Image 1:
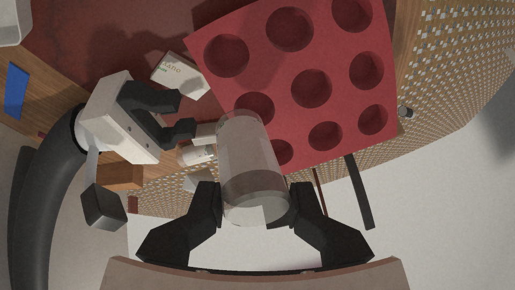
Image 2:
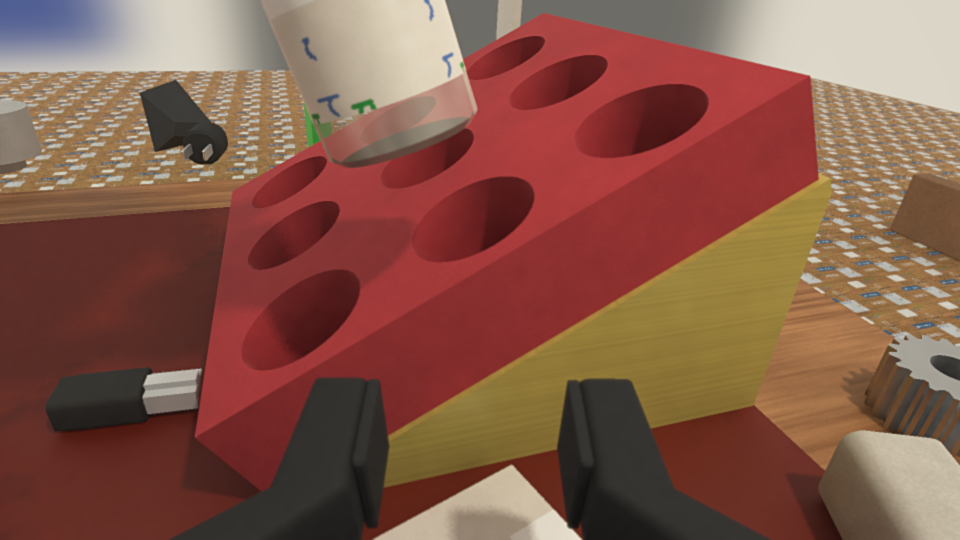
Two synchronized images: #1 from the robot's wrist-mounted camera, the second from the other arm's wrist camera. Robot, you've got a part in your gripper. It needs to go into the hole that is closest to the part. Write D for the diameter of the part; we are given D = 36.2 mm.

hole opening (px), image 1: x=254, y=110
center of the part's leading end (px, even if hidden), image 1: x=239, y=127
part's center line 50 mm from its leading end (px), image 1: x=251, y=180
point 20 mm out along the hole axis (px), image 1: x=253, y=122
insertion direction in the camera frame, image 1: [0.01, -0.61, 0.79]
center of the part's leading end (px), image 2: x=406, y=141
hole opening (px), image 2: x=471, y=216
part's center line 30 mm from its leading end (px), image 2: x=356, y=5
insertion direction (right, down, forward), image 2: [0.40, 0.72, 0.56]
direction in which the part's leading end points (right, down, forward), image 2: [0.30, 0.86, 0.41]
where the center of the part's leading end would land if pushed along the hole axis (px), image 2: x=462, y=240
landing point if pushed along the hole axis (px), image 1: x=242, y=108
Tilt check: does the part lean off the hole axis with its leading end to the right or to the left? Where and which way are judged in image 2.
left
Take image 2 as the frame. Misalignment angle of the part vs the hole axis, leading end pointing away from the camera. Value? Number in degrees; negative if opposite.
-9.9
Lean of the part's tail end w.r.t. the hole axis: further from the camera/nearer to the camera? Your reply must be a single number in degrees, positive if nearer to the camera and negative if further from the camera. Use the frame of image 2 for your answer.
-9.9
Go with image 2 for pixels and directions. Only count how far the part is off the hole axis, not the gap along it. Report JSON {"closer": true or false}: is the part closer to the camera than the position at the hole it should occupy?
{"closer": true}
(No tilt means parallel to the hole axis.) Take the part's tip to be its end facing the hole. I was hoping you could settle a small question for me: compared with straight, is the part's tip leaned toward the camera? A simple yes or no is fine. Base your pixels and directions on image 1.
Yes
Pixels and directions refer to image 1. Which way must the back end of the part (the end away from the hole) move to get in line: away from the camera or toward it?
Toward it
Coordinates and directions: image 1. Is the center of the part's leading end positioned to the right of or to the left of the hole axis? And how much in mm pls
left, 10.6 mm
